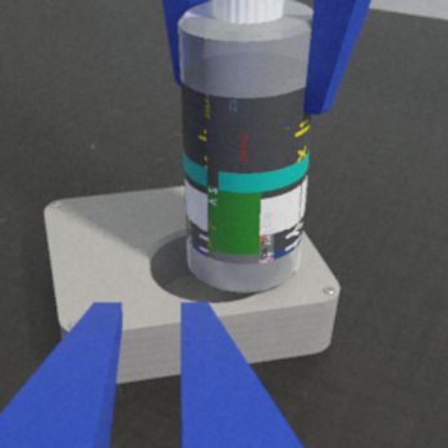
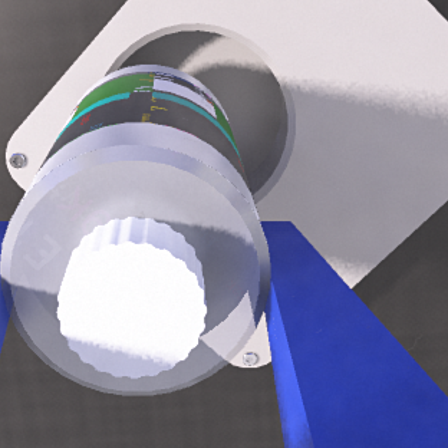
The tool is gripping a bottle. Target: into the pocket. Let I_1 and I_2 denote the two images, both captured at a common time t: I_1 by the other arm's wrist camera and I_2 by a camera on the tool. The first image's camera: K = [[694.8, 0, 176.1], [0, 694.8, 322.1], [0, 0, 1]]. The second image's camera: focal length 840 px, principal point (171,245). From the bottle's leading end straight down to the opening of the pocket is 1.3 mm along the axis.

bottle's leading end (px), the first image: (243,262)
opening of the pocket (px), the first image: (211,261)
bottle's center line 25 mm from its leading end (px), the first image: (244,208)
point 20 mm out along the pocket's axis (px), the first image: (213,219)
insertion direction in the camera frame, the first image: [0.00, 0.77, 0.64]
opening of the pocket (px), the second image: (193,128)
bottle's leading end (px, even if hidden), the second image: (149,147)
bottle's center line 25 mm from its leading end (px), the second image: (146,171)
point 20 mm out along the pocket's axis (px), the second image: (191,145)
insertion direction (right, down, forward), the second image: [0.05, -0.34, 0.94]
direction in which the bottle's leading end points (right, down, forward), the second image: [0.00, -0.34, 0.94]
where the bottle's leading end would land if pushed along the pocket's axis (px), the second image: (149,146)
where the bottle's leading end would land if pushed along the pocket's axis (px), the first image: (243,265)
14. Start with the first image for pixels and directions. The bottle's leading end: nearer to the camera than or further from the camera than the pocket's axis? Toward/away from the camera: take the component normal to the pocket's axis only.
nearer
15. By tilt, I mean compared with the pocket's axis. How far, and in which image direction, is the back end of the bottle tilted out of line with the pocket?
2° to the left
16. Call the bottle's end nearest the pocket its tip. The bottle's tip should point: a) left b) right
a
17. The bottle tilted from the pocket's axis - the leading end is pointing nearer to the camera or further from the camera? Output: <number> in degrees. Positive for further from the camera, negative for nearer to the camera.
-1
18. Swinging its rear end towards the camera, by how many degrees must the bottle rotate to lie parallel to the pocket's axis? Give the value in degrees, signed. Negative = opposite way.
+1
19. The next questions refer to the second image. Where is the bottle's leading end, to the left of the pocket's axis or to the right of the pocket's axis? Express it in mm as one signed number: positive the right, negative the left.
-11.9
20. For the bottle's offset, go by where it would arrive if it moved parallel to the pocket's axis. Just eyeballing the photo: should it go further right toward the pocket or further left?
It should go further right.
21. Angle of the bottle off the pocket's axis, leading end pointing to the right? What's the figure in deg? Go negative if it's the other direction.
-3
